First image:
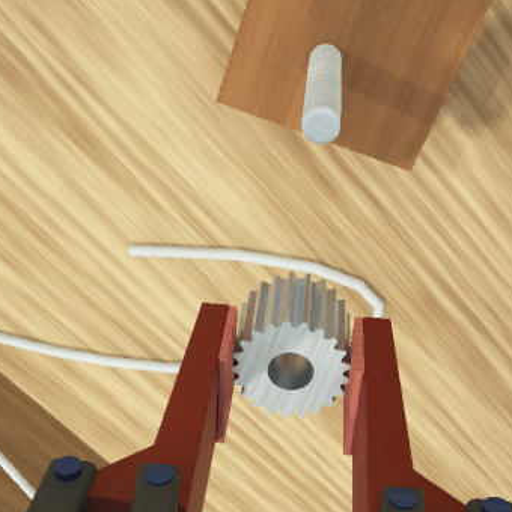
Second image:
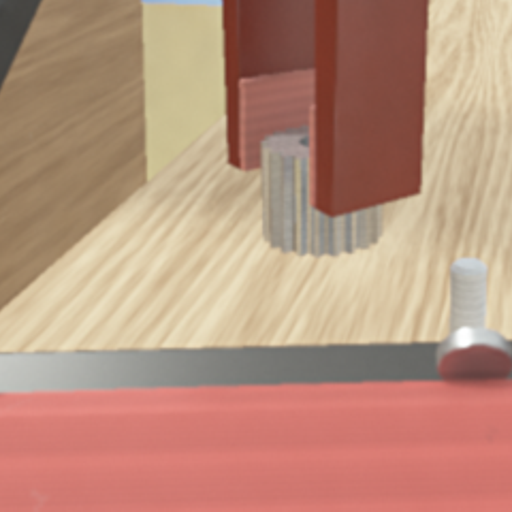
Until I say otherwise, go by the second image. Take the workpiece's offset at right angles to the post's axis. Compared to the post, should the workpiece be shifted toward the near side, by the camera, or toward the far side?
Toward the far side, 24.1 mm.
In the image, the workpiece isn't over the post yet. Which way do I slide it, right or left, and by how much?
Right, 33.5 mm
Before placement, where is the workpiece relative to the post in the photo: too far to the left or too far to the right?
It's too far to the left.
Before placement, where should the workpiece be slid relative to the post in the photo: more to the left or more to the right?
It should be slid more to the right.
